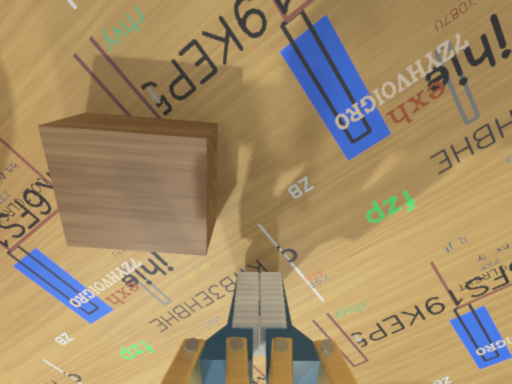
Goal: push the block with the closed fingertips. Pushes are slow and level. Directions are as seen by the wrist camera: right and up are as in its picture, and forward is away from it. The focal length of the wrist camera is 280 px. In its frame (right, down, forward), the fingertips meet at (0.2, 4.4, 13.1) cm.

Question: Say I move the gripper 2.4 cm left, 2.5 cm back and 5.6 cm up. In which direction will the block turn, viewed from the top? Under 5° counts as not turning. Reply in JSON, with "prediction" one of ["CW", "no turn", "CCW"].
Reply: {"prediction": "CCW"}

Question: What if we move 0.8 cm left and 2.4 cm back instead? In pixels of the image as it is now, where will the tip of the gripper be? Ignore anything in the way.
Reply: (238, 307)
